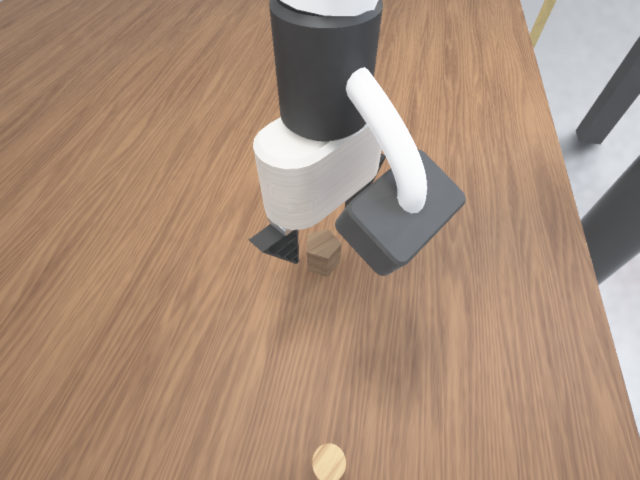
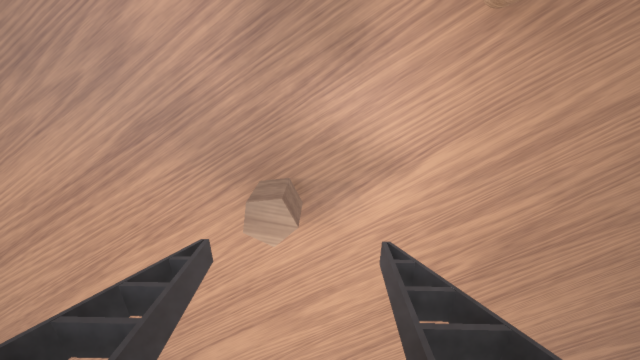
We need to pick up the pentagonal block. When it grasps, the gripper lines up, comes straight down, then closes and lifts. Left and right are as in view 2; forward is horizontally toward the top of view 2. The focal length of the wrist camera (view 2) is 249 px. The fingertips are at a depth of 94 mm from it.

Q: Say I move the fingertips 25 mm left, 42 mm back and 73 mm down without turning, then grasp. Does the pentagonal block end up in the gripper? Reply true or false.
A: false
